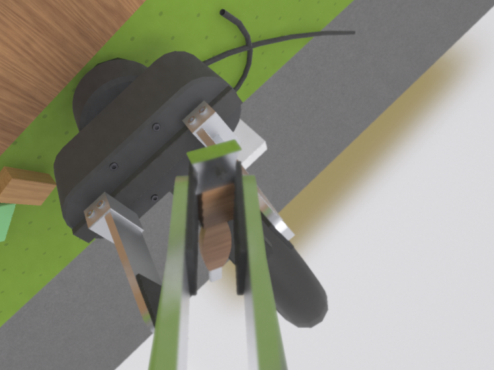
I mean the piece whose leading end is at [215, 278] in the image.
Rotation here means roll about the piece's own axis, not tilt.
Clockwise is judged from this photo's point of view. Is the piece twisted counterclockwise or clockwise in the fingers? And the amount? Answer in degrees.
21.9° counterclockwise
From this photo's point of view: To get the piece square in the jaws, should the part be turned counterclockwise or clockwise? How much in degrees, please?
21.9° clockwise
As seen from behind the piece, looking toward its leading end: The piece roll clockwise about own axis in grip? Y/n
no
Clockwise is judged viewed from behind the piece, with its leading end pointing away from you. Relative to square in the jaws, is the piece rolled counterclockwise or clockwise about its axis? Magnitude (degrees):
21.9° counterclockwise
